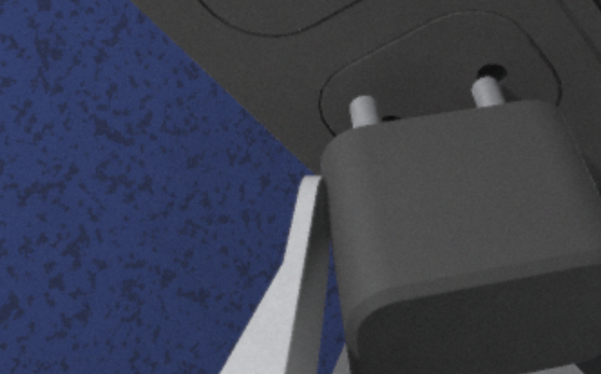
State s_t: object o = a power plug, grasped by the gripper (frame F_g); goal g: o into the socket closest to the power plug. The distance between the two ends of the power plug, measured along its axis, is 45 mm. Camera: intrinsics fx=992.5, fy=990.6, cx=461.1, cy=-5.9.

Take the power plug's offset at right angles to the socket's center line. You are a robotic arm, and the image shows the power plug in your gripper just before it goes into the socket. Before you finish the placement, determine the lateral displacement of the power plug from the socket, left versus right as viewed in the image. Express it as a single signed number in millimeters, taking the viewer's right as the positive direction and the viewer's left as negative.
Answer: -2 mm
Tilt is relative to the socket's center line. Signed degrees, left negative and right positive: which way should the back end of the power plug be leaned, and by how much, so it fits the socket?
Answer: -10°
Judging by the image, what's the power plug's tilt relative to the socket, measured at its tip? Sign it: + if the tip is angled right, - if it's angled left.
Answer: -10°
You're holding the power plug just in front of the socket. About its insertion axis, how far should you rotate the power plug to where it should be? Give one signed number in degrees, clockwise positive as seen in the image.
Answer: -31°
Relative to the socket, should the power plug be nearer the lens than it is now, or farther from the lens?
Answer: Farther
